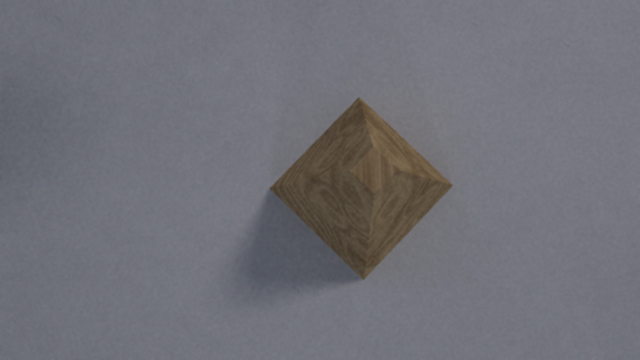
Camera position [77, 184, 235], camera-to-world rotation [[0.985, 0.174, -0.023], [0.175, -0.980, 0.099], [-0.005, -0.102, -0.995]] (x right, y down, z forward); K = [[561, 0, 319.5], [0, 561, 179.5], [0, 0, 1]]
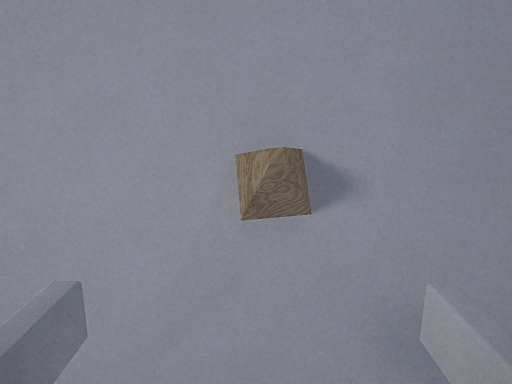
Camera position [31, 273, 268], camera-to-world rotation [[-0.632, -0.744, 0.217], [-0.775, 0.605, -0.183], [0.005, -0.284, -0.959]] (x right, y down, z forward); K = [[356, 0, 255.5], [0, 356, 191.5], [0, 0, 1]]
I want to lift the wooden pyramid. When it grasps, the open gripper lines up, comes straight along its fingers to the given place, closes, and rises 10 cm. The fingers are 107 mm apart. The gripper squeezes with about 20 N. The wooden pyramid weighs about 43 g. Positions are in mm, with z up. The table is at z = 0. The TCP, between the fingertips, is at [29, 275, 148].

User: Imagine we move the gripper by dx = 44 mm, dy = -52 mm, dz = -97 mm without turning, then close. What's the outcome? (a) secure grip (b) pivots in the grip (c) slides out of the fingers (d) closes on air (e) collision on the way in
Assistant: d
